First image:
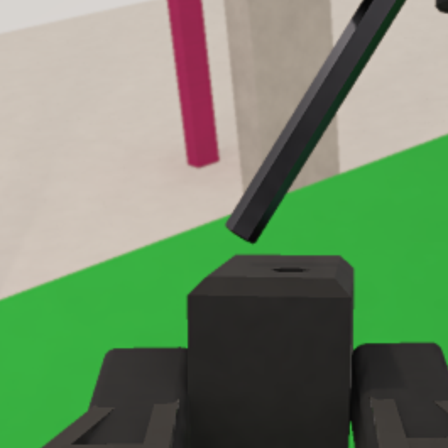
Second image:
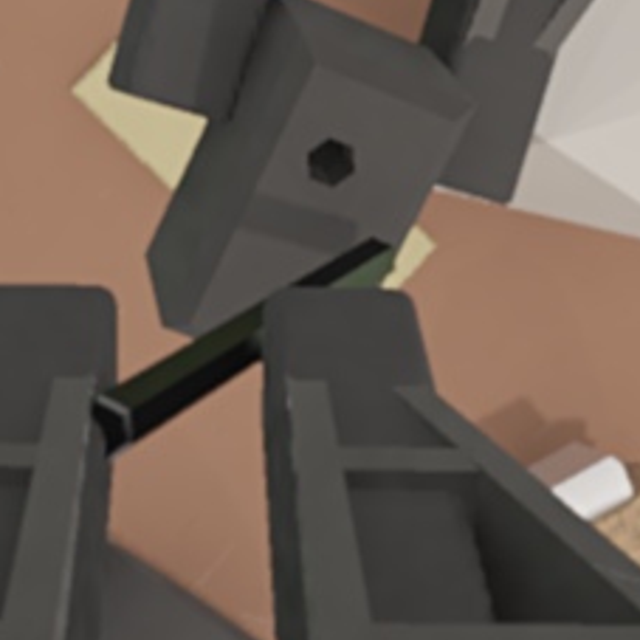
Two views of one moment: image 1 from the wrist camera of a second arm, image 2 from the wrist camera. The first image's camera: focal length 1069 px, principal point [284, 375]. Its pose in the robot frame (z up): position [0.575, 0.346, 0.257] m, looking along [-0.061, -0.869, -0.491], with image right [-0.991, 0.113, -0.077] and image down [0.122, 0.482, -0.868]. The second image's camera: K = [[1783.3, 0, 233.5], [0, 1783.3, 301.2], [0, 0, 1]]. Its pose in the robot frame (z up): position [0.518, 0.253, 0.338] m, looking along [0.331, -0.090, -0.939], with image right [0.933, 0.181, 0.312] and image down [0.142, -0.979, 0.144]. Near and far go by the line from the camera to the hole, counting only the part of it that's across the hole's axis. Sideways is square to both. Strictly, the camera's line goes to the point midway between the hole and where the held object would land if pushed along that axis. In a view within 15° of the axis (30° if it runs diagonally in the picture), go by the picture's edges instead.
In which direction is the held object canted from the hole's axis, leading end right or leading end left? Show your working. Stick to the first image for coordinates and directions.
Leading end at [239, 235]
20 mm back along its center line: [348, 58]
If it were straight, that would be at [238, 25]
The difference has a component of 109.7 px right
At about 10.41 px/mm, that's 109.7 / 10.41 = 10.5 mm
Its tail end leans asin(10.5 / 20) = 32° that way, so its leading end points left
Answer: left
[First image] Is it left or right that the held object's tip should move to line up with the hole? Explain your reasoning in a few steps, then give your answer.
Leading end at [239, 235], hole at [290, 270]
Gap along the axis ≈ 2.8 mm
Pushed straight in, it lands at [239, 264]
Its miss has a component of 51.6 px left
Scale that way ≈ 10.25 px/mm
Offset = 51.6 / 10.25 = 5.0 mm
Answer: right
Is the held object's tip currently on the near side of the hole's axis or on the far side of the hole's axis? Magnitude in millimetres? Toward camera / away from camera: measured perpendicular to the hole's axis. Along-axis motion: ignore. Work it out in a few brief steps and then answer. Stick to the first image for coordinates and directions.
The first image: leading end at [239, 235], hole at [290, 270]
The second image: leading end at [376, 259], hole at [331, 162]
Let g be the gap along the axis, d the offset away from the first image's camera, and s the offset to the right in the first image
s ≈ -5.0 mm
In the first image it looks 3.4 mm out along the axis: 0.99 g + 0.1 d = 3.4
In the second image it looks -0.5 mm across the axis (right is positive): -0.73 d - 0.68 s = -0.5
Solving: g = 2.9 mm, d = 5.3 mm
Answer: far side, 5.3 mm
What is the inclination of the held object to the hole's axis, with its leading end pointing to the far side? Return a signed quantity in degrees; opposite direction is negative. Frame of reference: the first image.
1
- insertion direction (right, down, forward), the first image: [-0.01, 0.98, 0.20]
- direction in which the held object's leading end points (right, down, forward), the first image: [-0.53, 0.83, 0.17]
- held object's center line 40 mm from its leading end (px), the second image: [150, 400]
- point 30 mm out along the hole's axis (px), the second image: [426, 338]
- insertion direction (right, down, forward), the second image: [-0.14, -0.41, 0.90]
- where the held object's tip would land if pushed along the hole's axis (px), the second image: [368, 244]
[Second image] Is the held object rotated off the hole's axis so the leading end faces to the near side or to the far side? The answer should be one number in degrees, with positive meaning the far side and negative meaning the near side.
25
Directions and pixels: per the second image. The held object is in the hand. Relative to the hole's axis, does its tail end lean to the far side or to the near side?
near side
